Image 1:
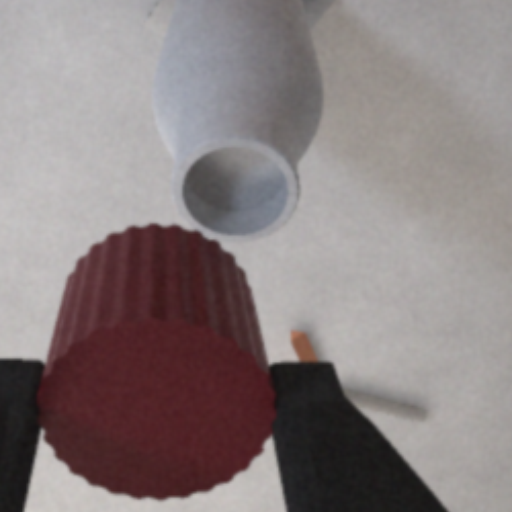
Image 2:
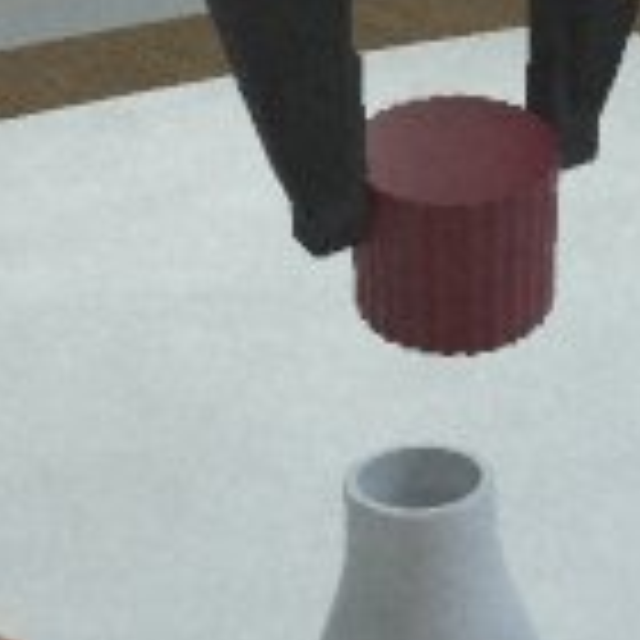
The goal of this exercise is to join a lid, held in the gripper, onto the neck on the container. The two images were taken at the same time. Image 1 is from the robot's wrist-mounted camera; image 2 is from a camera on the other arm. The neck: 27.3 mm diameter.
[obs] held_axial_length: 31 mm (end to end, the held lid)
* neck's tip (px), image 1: x=235, y=193
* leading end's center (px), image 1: x=157, y=310
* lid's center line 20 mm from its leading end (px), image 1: x=157, y=376
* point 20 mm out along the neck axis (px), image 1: x=233, y=252
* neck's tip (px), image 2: x=419, y=477
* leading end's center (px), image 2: x=454, y=294
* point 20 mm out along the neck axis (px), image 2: x=414, y=375
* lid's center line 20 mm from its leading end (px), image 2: x=453, y=199
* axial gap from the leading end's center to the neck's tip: 29.3 mm
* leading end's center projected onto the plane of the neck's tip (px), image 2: x=459, y=440
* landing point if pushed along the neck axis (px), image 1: x=172, y=217

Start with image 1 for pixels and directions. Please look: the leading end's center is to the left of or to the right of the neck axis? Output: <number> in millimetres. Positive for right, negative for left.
-12.7

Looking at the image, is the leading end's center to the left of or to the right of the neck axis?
left

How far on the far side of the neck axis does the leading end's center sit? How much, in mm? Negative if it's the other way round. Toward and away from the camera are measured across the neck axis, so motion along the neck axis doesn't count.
+7.9

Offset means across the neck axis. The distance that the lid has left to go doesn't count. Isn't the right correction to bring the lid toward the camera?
Yes

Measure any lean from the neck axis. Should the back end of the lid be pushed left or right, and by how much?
Left, 5°

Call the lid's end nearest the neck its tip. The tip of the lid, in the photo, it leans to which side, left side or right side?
left

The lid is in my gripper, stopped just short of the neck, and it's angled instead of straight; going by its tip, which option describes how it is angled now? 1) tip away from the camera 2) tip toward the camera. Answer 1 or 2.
1

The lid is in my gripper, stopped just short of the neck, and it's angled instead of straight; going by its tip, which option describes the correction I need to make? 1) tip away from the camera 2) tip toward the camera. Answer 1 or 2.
2
